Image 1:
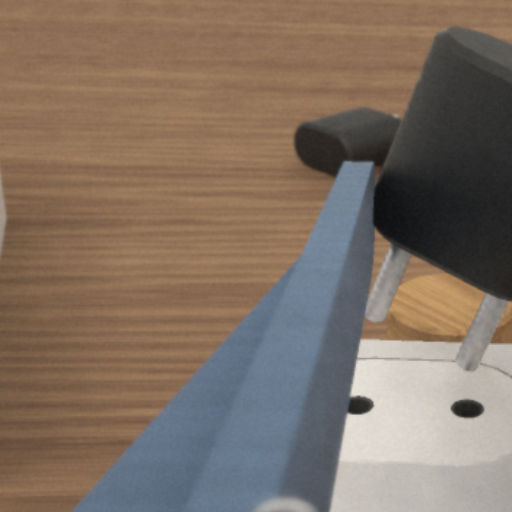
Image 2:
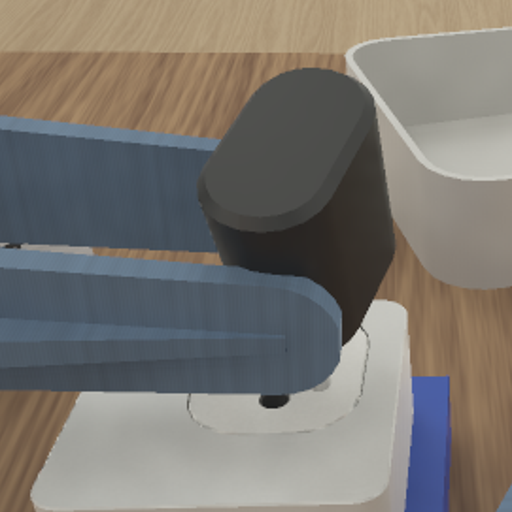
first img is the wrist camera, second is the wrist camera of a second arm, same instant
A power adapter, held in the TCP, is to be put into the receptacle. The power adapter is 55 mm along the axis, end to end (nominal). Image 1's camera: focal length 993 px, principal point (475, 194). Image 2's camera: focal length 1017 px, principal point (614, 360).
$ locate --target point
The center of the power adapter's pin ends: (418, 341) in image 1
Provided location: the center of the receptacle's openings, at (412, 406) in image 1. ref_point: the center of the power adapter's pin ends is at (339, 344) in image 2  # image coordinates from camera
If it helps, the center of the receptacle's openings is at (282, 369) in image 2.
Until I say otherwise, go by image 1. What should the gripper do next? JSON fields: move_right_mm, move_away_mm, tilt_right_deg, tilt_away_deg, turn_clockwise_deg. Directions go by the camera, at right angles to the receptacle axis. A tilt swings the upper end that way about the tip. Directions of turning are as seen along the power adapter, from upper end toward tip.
{"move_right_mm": -0.9, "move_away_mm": -11.6, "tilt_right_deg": -20, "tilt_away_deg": 2, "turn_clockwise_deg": -18}
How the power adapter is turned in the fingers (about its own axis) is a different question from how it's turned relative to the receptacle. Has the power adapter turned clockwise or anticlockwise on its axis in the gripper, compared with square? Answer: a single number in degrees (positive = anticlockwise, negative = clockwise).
-20
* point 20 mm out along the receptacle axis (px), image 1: (414, 303)
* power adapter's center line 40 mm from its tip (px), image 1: (504, 148)
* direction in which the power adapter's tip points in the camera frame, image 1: [-0.38, 0.86, 0.35]
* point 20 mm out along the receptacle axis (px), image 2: (268, 283)
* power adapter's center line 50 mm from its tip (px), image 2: (293, 159)
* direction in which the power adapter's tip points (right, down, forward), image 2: [-0.08, 0.56, 0.83]
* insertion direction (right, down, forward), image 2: [-0.07, 0.80, 0.59]
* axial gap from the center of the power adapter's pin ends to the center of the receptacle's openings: 6.3 mm
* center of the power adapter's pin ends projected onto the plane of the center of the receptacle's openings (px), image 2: (342, 370)
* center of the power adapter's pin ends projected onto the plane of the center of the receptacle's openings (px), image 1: (418, 371)
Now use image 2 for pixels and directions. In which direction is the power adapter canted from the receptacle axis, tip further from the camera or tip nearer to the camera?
further
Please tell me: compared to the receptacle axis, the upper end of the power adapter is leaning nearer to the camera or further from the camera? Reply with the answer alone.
nearer
